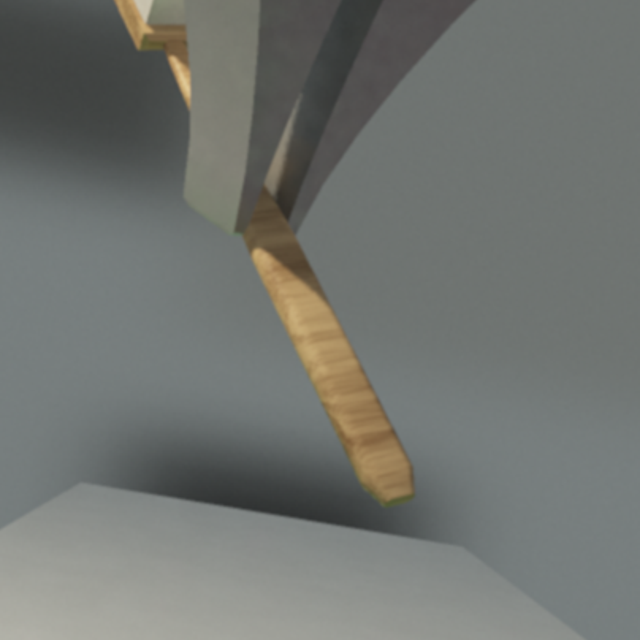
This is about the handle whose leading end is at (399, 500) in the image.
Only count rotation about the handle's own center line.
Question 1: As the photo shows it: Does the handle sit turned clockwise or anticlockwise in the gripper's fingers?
Anticlockwise
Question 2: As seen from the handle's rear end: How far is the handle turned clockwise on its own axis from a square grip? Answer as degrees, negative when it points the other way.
+15
